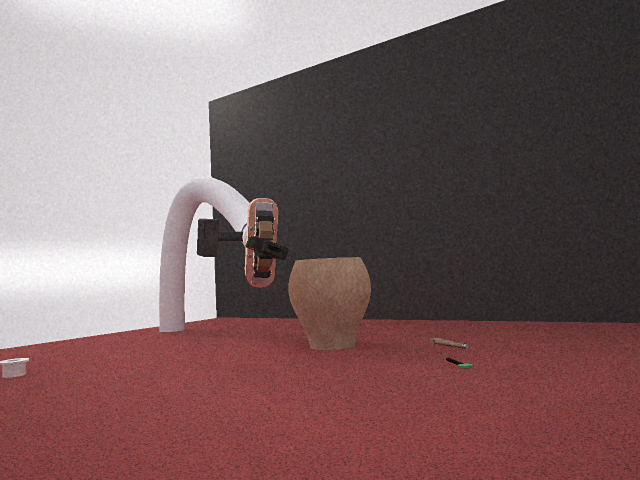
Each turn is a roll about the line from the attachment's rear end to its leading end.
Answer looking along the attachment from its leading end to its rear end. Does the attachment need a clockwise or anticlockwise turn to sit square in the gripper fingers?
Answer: Anticlockwise
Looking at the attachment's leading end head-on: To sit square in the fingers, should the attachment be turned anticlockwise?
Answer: Yes
